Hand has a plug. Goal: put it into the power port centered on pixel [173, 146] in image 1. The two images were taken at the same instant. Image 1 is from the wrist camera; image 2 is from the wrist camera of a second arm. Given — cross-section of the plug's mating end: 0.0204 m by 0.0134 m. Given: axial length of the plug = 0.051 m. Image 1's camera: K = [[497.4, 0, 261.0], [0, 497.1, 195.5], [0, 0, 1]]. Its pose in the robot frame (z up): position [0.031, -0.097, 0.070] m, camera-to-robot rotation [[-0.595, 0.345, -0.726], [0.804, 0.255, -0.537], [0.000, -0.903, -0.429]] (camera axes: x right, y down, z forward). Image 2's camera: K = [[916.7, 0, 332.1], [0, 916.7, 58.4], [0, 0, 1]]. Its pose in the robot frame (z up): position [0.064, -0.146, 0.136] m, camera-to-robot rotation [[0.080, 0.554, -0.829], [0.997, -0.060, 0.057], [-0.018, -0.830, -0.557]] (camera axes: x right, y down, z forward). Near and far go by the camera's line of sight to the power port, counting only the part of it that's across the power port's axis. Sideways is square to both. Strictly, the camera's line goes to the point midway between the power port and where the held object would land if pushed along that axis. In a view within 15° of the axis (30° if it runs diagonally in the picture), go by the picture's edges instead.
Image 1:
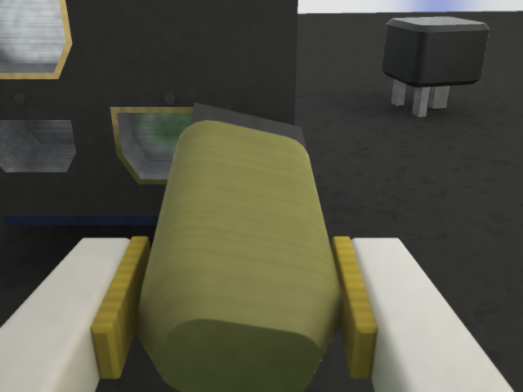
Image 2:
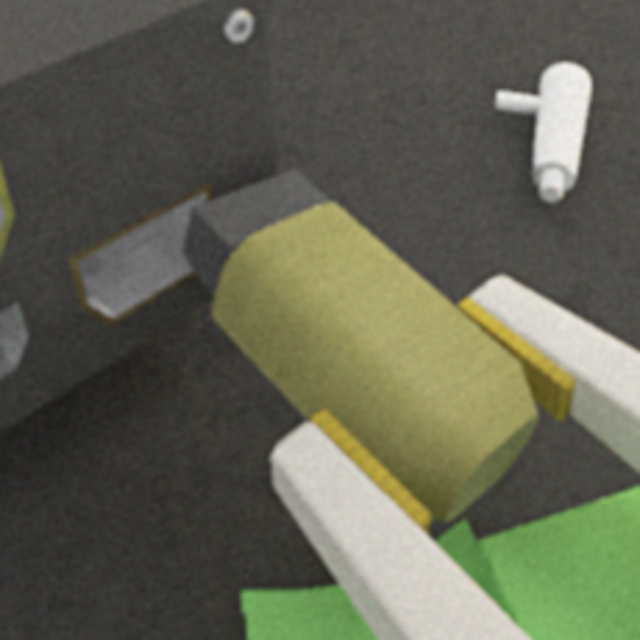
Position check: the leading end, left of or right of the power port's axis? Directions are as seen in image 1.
Right

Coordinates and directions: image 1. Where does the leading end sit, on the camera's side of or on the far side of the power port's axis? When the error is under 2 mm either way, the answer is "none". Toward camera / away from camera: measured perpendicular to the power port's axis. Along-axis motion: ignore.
Camera's side

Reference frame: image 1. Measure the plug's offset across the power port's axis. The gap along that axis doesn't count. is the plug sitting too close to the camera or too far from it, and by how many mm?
too close to the camera, 6 mm

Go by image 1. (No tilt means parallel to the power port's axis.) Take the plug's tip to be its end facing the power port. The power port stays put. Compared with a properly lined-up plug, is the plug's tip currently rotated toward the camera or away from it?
The tip is rotated 7° toward the camera.

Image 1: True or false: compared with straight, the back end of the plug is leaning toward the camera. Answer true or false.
false

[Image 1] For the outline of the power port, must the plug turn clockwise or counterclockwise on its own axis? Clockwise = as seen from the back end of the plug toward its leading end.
Counterclockwise

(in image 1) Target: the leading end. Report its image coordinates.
(240, 145)

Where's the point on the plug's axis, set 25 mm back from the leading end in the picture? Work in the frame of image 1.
(240, 221)

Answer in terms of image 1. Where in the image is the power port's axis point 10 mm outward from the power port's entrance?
(164, 165)

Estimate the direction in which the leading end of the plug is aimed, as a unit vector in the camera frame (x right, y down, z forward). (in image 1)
[-0.03, -0.54, 0.84]

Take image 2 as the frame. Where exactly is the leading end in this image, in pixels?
(235, 220)

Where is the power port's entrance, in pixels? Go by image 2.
(150, 259)

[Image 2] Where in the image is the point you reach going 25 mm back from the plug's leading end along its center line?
(348, 328)

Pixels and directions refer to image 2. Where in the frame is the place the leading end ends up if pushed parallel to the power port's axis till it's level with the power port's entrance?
(223, 210)

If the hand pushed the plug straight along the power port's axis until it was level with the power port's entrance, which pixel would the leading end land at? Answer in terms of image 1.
(240, 140)
